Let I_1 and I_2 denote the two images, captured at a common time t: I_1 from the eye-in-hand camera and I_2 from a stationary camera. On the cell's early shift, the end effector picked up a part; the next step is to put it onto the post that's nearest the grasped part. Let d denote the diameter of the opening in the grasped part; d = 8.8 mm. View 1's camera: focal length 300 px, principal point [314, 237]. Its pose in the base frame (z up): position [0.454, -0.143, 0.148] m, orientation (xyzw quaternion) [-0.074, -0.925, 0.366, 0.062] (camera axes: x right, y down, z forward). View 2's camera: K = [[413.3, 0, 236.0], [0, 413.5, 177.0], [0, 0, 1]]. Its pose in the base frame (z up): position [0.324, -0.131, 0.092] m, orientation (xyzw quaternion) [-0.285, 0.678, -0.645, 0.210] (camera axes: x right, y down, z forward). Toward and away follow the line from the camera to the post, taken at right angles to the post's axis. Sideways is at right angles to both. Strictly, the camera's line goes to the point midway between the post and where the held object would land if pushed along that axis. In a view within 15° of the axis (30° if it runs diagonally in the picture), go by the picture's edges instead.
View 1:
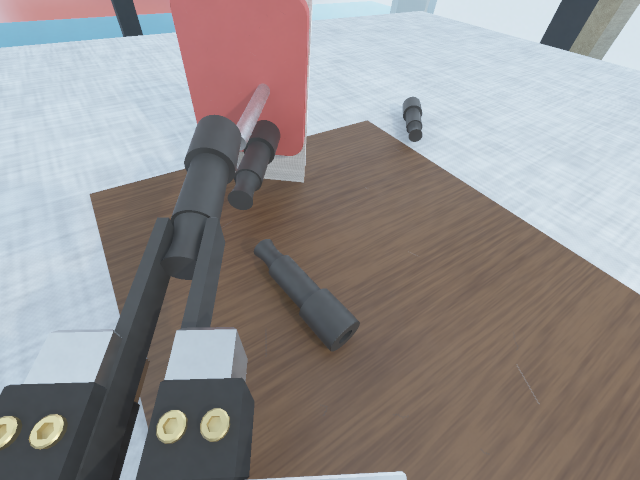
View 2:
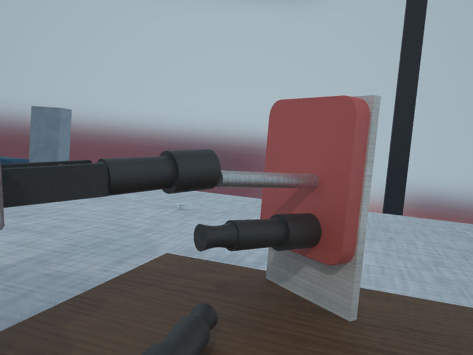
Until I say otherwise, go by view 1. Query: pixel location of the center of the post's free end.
[237, 142]
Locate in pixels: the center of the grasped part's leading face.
[219, 134]
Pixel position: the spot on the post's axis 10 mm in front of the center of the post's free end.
[231, 154]
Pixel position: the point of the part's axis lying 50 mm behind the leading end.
[197, 215]
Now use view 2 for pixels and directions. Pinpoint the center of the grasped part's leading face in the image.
[208, 169]
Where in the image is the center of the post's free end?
[218, 178]
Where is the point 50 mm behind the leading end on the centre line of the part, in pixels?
[113, 176]
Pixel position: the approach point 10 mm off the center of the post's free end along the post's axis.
[200, 178]
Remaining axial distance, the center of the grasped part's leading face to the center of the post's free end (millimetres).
2 mm
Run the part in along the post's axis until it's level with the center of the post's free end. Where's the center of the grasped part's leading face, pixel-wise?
[211, 169]
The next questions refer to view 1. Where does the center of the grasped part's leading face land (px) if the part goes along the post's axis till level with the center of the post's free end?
[220, 133]
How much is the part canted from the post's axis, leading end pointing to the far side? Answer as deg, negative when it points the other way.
-1
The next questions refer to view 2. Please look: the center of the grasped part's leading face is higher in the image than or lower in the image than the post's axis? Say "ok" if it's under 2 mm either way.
higher
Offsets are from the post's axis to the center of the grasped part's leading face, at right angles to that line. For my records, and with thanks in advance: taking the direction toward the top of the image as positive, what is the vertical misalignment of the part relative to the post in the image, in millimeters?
+5 mm
